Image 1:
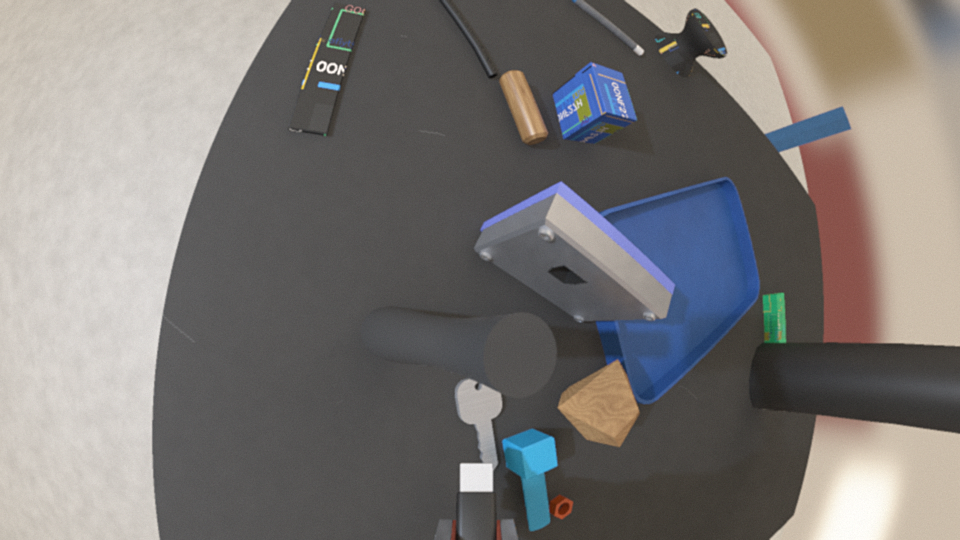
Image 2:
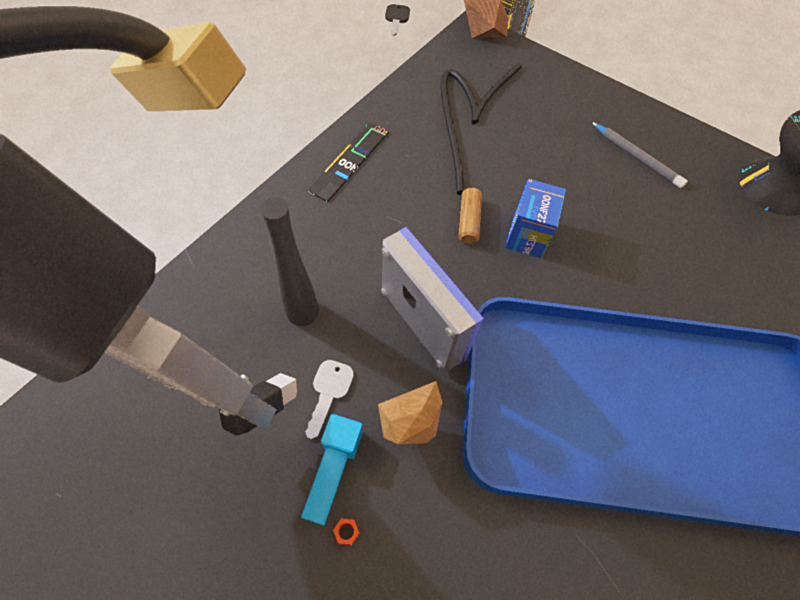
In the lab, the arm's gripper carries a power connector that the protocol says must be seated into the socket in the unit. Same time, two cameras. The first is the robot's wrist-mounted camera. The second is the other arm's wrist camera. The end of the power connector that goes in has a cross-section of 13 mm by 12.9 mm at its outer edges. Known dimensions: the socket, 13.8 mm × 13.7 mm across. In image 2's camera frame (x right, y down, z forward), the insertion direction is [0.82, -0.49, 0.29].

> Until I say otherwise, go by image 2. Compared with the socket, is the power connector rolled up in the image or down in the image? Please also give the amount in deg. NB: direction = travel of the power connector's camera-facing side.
Up, 32 degrees
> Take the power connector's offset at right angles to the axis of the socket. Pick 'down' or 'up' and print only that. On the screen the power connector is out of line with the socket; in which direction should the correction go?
up
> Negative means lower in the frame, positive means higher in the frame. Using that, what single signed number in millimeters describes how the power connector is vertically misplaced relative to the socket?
-8.4 mm
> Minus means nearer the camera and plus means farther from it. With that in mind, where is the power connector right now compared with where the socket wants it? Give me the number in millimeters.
+8.3 mm
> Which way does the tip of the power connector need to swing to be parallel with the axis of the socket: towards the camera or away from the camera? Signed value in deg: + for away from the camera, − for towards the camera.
-32
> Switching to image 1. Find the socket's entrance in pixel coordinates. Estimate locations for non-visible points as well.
(565, 275)
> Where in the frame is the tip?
(476, 466)
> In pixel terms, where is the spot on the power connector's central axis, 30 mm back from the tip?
(476, 533)
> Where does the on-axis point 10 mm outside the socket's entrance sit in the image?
(557, 295)
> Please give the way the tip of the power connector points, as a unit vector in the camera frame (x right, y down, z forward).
[0.00, -0.77, 0.64]
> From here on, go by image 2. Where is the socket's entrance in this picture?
(409, 297)
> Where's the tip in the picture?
(289, 385)
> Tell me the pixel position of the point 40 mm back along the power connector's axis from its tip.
(235, 417)
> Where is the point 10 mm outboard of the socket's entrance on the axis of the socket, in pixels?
(396, 305)
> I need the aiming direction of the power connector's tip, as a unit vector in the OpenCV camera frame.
[0.57, -0.31, 0.76]
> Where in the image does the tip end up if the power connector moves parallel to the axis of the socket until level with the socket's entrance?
(412, 311)
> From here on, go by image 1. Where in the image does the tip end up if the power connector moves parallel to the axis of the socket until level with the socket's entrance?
(558, 283)
